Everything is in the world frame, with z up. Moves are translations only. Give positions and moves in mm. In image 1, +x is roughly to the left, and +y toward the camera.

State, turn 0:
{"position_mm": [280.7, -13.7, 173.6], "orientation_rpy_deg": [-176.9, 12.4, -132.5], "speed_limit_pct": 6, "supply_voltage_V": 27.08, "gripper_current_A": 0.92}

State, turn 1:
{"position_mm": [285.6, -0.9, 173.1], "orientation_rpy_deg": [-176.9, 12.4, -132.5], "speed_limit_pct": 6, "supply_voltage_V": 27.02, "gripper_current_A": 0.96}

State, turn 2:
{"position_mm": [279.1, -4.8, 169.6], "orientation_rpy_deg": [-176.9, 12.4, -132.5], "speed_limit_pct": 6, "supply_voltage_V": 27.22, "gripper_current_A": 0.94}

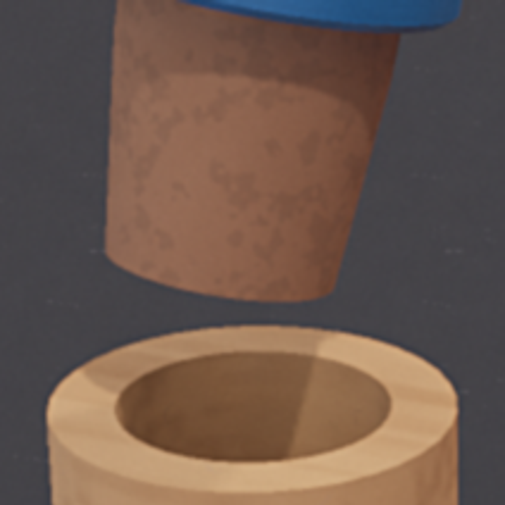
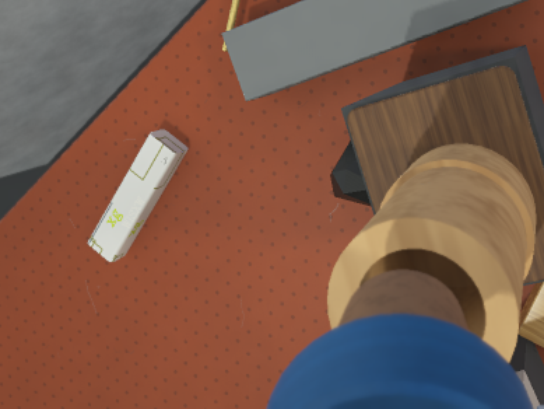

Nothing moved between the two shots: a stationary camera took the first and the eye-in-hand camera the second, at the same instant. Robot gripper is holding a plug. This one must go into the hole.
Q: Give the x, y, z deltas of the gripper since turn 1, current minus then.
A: [-6.5, -3.9, -3.5]
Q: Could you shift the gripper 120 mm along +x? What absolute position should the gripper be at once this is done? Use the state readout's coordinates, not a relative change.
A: [399.1, -4.8, 169.6]
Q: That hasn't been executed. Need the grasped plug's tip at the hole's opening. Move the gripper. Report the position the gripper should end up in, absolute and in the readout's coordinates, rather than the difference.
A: [276.2, -1.8, 155.1]
